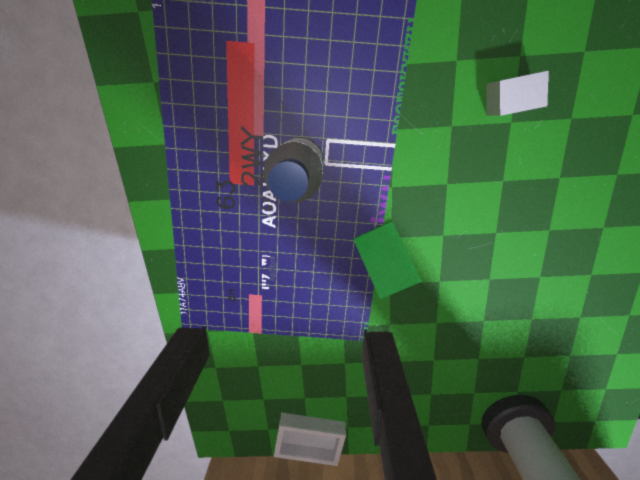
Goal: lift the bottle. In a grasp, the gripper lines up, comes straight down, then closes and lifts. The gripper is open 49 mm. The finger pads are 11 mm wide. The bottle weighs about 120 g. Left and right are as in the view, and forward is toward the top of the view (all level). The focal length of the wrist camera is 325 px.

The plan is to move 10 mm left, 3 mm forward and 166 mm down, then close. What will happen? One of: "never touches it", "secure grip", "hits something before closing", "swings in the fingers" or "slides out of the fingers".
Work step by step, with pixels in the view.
Open fingertips: (266, 202) and (328, 203)
Their height above the table: 95 mm
Way in: clear.
The fingers overlap it by 1 mm from their tips.
They meet a corner or a slope.
That's too steep for friction to hold.
Answer: slides out of the fingers
